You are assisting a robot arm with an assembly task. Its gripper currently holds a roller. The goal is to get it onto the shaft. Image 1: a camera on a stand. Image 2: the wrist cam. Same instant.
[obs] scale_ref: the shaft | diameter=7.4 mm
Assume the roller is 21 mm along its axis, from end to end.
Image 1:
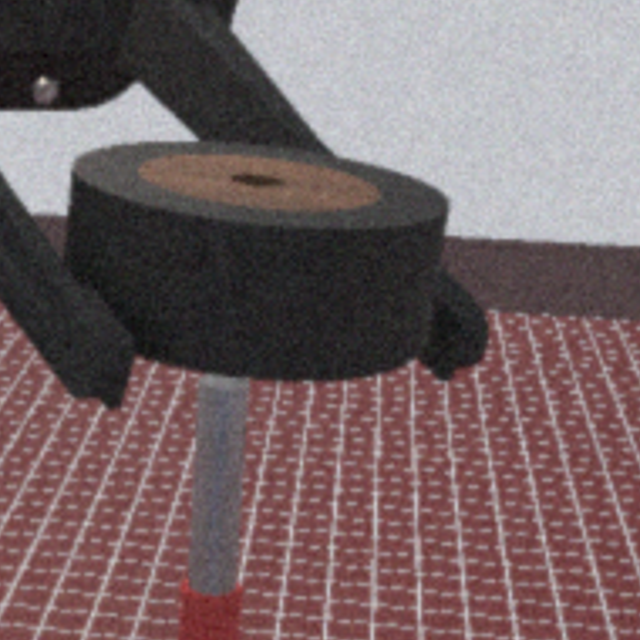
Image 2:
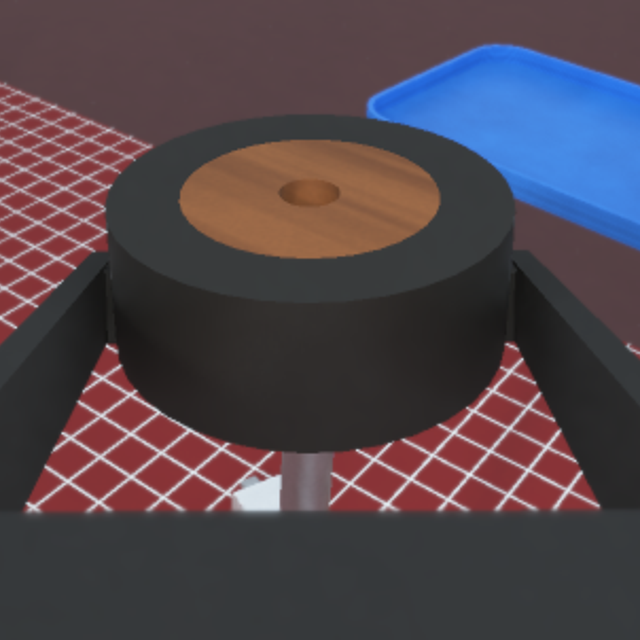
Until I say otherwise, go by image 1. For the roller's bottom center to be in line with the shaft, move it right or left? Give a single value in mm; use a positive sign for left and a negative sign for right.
+1.7
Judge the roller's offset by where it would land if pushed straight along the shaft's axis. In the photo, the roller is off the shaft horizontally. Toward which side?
The right side
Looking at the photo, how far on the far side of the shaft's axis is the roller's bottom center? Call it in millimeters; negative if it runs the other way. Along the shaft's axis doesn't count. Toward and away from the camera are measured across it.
-1.7
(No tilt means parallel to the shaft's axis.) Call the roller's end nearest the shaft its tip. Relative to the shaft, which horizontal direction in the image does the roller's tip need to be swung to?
Right
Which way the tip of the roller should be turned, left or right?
It should be turned to the right.
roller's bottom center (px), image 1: [239, 322]
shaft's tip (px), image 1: [223, 381]
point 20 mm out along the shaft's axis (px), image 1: [231, 248]
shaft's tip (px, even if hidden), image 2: [311, 395]
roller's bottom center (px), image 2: [310, 329]
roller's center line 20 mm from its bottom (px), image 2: [309, 199]
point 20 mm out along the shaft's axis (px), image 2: [317, 275]
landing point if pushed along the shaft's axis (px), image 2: [307, 384]
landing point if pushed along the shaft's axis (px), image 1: [235, 385]
